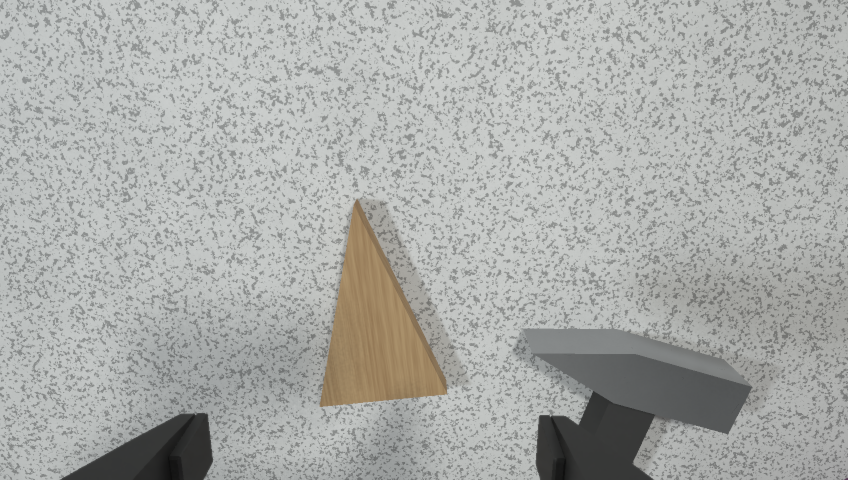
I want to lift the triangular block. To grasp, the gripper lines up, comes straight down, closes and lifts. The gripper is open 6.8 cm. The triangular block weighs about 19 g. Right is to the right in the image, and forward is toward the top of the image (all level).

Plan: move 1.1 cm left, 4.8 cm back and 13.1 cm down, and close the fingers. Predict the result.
It's held firmly, and lifts cleanly.
